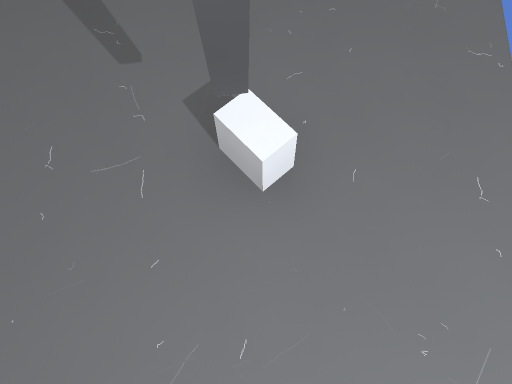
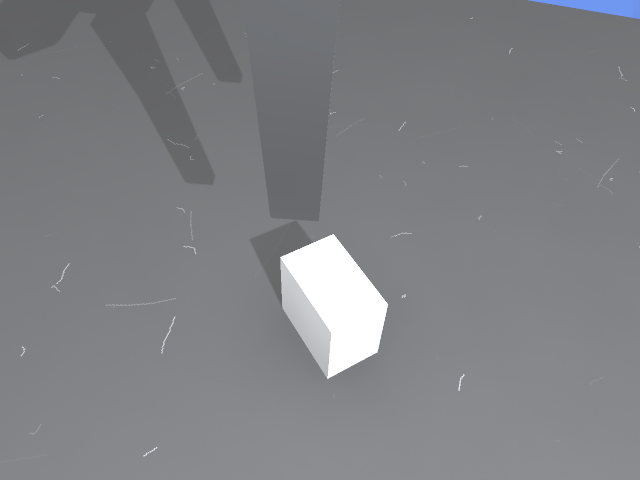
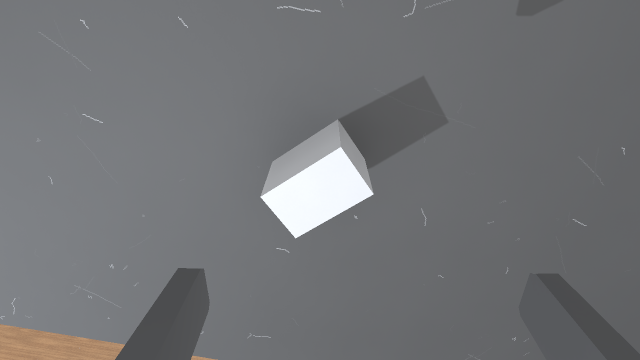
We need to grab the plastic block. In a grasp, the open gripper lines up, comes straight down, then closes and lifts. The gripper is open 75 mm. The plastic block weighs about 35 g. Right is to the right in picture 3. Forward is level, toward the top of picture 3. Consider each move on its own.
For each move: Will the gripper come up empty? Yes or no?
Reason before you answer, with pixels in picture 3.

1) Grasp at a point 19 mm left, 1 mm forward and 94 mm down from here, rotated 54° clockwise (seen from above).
Open fingertips: [253, 79] and [349, 201]
Their height above the table: 11 mm
Way in: clear.
The fingers overlap it by 27 mm from their tips.
Width at the pads: 24 mm
Once gripped, the pads press on it head-on.
Weight: about 35 g
Center of mass: [317, 176], 2 mm horizontally from the middle of where it's gripped
The pads can hold that.
Answer: No

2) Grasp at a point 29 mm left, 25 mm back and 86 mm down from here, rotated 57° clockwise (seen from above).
Open fingertips: [236, 138] and [325, 253]
Their height above the table: 19 mm
Way in: clear.
The fingers overlap it by 19 mm from their tips.
Width at the pads: 25 mm
Once gripped, the pads press on it head-on.
Weight: about 35 g
Center of mass: [317, 176], 19 mm horizontally from the middle of where it's gripped
The pads can hold that.
Answer: No

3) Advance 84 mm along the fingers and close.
Open fingertips: [262, 154] and [430, 155]
Their height above the table: 21 mm
Way in: clear.
The fingers overlap it by 17 mm from their tips.
They meet a corner or a slope.
That's too steep for friction to hold.
Answer: Yes

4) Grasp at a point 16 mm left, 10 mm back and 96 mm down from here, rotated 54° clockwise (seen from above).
Open fingertips: [262, 103] and [353, 217]
Their height above the table: 9 mm
Way in: clear.
The fingers overlap it by 29 mm from their tips.
Width at the pads: 25 mm
Once gripped, the pads press on it head-on.
Weight: about 35 g
Center of mass: [317, 176], 2 mm horizontally from the middle of where it's gripped
The pads can hold that.
Answer: No

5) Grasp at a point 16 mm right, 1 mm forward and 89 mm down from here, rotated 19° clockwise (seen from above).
Open fingertips: [304, 123] and [454, 174]
Their height above the table: 16 mm
Way in: clear.
The fingers overlap it by 22 mm from their tips.
They meet a corner or a slope.
That's too steep for friction to hold.
Answer: Yes

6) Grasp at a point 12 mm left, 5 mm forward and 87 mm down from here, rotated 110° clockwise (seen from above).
Open fingertips: [293, 208] and [352, 59]
Their height above the table: 18 mm
Way in: a finger hits the plastic block at [295, 237].
Answer: Yes

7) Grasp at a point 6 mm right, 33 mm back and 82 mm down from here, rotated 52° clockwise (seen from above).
Open fingertips: [309, 162] and [398, 268]
Their height above the table: 23 mm
Way in: a finger hits the plastic block at [292, 177].
Answer: Yes
